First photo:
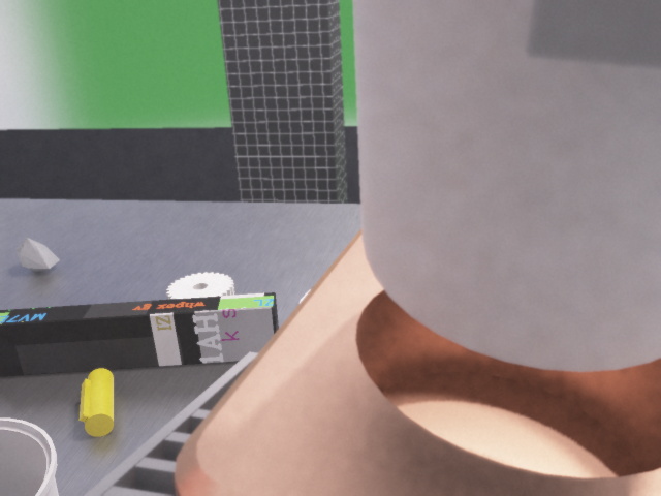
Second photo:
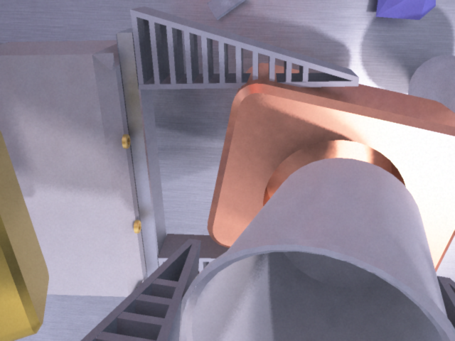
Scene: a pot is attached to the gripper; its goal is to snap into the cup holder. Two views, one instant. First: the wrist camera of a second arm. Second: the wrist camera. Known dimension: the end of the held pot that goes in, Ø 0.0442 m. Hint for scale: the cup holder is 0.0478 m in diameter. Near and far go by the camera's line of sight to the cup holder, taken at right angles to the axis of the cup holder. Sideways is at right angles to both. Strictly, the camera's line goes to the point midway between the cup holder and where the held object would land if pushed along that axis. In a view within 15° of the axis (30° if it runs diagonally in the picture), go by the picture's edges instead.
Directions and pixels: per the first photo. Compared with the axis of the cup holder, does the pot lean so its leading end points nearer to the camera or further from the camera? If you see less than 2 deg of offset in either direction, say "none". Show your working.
If it were straight, the pot would be seen about 67° from end-on
It's seen about 54° from end-on
Its back end leans 67 - 54 = 13° nearer to the camera, so its leading end points further from the camera
=> Further

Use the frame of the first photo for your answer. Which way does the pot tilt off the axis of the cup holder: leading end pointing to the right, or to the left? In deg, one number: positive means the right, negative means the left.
-2

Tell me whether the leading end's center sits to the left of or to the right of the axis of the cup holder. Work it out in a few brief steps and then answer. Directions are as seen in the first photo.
Leading end at (530, 239), cup holder at (522, 347)
Gap along the axis ≈ 16.5 mm
Pushed straight in, it lands at (507, 343)
Its miss has a component of 16.1 px to the left
Scale that way ≈ 7.37 px/mm
Offset = 16.1 / 7.37 = 2.2 mm
=> Left

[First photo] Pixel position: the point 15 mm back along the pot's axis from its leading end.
(556, 138)

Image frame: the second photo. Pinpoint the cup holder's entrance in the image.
(333, 206)

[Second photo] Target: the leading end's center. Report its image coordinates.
(342, 226)

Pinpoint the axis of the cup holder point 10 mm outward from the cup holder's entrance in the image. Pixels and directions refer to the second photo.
(337, 221)

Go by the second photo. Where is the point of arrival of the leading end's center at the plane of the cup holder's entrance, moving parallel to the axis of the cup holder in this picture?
(336, 201)

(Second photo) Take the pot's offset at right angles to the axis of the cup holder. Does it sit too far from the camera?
No.

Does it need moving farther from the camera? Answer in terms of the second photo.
Yes.

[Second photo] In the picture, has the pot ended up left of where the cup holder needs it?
No
